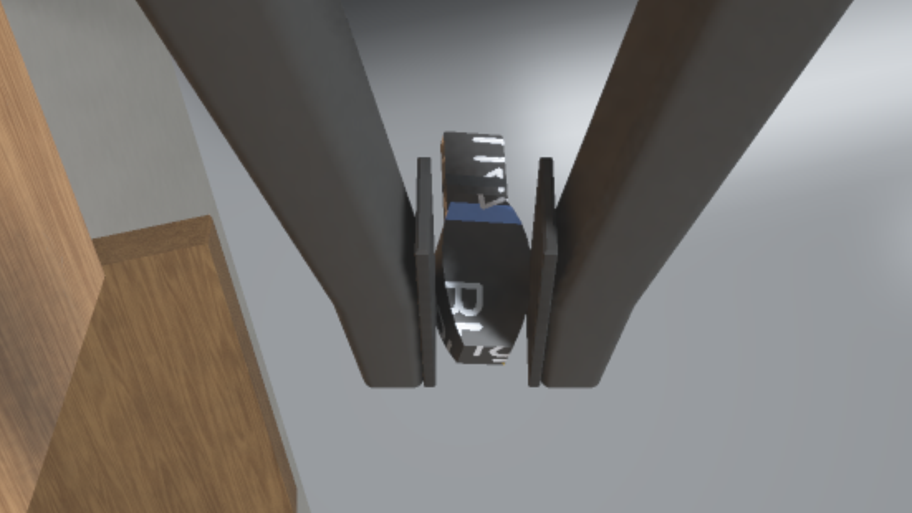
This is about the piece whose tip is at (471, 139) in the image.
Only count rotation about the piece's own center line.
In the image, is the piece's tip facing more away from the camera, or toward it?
Away
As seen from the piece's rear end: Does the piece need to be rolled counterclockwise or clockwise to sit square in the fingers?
Counterclockwise
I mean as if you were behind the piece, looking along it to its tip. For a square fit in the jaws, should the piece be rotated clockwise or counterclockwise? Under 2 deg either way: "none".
Counterclockwise
